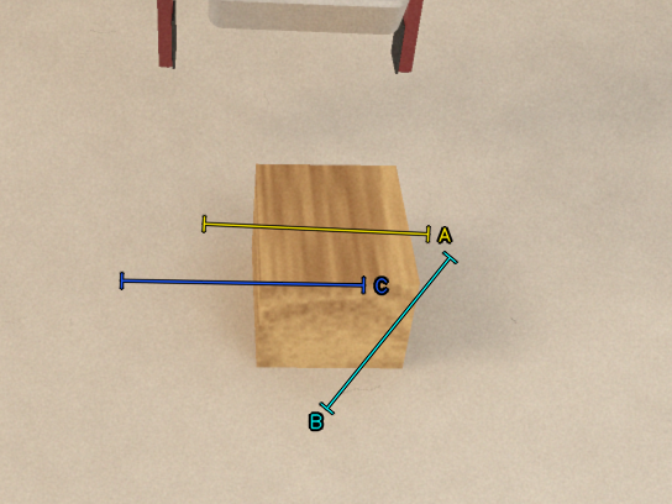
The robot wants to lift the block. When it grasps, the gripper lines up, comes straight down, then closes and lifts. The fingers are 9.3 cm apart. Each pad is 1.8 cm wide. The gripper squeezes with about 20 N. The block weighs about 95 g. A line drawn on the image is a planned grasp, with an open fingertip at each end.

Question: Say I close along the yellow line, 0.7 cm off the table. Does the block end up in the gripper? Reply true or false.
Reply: true
